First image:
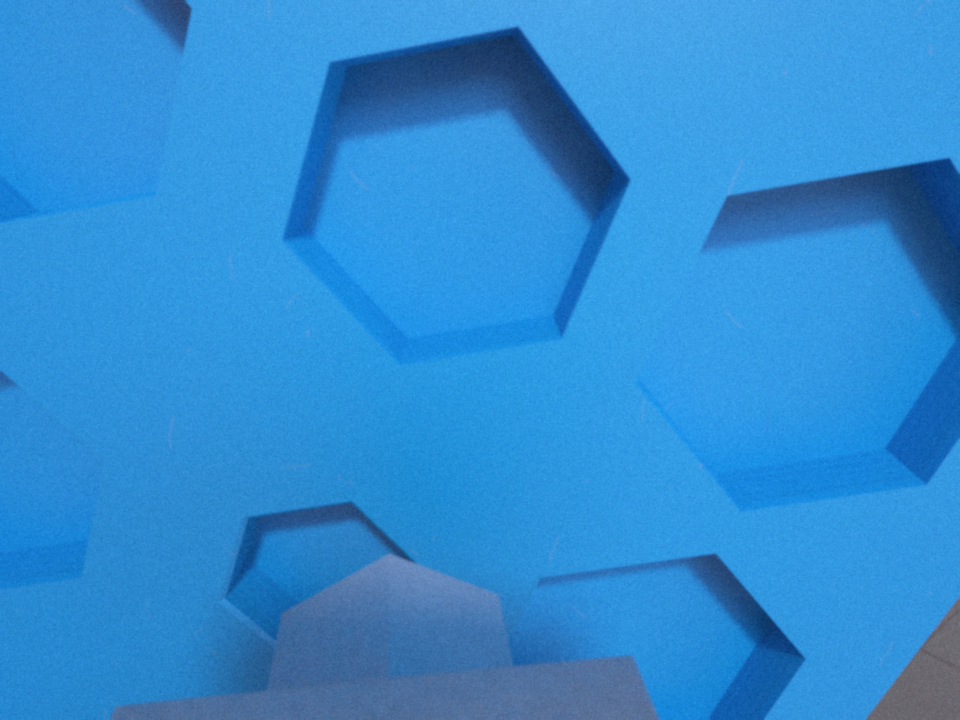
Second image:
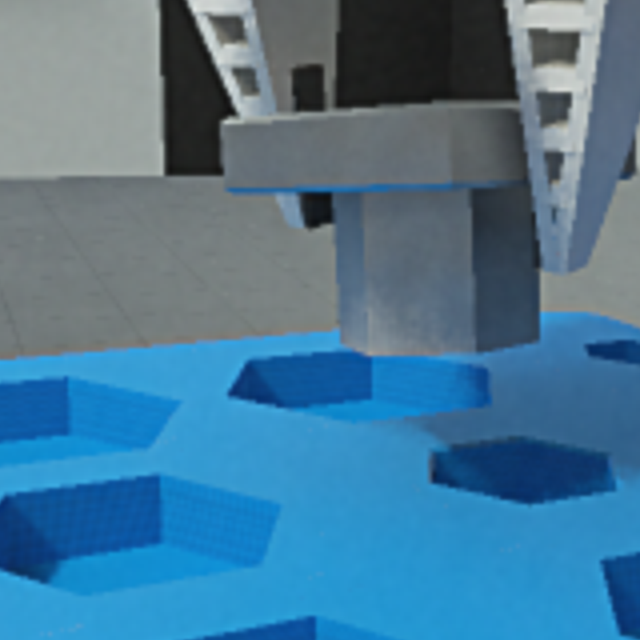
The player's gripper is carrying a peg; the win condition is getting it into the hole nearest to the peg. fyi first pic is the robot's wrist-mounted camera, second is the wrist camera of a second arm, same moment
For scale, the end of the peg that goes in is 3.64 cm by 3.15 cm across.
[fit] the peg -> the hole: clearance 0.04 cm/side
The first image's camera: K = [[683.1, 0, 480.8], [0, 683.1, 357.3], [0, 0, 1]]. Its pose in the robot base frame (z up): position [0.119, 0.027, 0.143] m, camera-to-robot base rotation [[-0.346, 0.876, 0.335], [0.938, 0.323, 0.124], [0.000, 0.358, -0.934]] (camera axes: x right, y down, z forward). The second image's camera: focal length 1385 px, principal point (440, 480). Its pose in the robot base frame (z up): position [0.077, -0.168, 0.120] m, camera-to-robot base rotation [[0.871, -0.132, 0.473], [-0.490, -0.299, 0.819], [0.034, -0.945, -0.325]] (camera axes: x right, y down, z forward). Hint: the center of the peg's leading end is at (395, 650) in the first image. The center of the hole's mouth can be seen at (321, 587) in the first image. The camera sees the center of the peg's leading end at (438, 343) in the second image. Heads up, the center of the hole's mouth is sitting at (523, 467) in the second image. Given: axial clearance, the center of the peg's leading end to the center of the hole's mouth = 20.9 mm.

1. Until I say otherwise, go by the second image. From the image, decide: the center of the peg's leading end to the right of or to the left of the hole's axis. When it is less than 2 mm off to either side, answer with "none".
Left
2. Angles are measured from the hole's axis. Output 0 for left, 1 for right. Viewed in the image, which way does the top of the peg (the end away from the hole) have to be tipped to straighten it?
1
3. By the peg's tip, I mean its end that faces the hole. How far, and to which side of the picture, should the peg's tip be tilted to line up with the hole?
4° to the left
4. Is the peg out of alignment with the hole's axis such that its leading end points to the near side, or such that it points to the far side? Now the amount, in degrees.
Near side, 6°
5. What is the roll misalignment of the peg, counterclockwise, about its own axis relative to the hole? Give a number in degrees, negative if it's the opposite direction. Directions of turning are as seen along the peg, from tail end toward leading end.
+20
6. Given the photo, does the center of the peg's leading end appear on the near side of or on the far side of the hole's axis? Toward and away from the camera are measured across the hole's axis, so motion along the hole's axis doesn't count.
Far side
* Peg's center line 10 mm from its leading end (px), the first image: (395, 706)
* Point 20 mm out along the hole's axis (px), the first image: (293, 673)
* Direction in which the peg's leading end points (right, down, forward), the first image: [-0.12, -0.39, 0.91]
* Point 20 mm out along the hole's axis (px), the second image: (529, 359)
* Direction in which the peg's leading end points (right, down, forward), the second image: [0.04, 0.97, 0.22]
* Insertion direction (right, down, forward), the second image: [-0.03, 0.95, 0.32]
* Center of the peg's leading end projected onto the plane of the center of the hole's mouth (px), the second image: (435, 454)
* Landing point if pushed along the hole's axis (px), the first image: (408, 562)
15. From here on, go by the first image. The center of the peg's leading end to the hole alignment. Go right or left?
Left
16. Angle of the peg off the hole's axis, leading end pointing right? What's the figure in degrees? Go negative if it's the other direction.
-7
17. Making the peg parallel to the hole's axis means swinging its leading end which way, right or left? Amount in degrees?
Right, 7°
